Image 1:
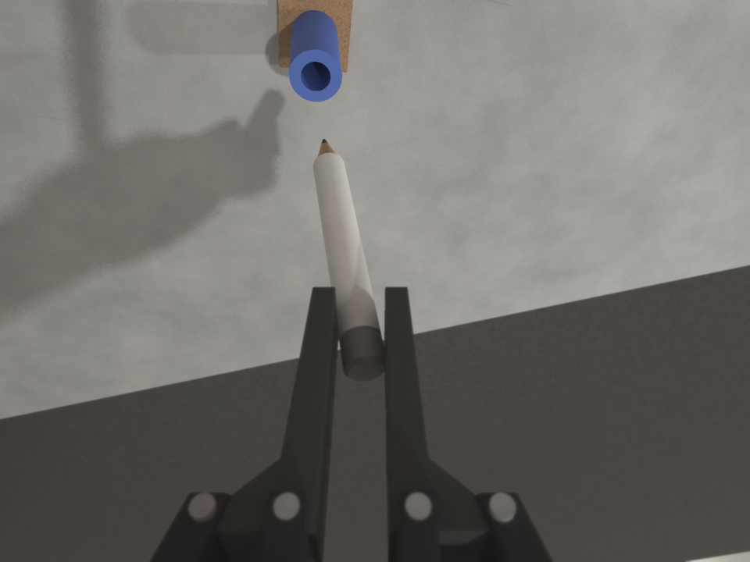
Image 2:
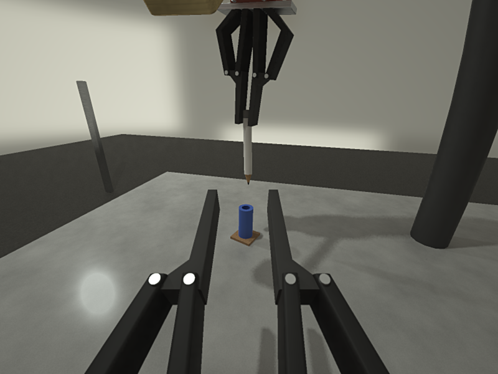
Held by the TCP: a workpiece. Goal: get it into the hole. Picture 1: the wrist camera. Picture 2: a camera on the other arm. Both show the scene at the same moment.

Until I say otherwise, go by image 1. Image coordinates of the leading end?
[324, 140]
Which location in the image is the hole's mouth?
[315, 76]
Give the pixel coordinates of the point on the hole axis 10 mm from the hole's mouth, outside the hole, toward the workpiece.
[315, 87]
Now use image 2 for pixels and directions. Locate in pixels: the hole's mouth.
[246, 207]
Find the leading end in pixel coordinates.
[248, 184]
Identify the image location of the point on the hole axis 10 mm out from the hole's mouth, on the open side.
[246, 201]
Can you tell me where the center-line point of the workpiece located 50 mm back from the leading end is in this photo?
[247, 151]
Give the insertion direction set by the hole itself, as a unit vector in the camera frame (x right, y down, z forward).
[-0.02, 0.92, 0.38]
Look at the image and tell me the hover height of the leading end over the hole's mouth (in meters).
0.0328 m
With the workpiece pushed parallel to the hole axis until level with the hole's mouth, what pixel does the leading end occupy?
[247, 204]
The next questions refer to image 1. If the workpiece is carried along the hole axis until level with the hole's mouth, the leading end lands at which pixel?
[322, 101]
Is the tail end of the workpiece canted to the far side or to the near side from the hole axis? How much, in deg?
Far side, 4°
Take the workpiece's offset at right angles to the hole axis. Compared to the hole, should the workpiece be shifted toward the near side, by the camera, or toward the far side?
Toward the near side, 11.2 mm.
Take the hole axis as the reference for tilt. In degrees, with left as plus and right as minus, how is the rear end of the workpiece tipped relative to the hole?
-5°
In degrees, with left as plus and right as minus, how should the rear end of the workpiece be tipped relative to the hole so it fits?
+5°
